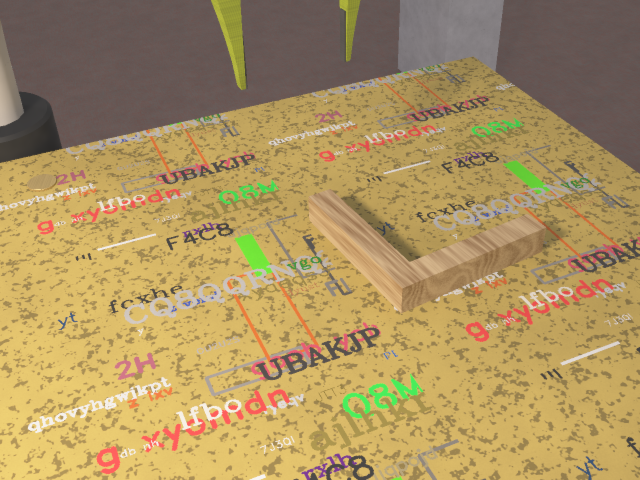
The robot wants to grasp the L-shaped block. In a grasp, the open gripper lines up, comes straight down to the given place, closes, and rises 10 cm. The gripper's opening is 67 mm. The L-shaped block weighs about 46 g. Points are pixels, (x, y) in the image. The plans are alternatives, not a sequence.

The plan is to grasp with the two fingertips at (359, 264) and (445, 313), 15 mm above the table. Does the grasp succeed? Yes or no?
No

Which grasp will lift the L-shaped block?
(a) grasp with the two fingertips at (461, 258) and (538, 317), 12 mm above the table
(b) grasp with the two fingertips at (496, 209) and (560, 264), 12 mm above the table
(b)

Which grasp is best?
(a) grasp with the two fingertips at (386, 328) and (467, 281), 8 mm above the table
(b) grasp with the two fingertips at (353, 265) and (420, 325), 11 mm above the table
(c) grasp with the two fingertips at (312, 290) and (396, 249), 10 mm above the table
(c)
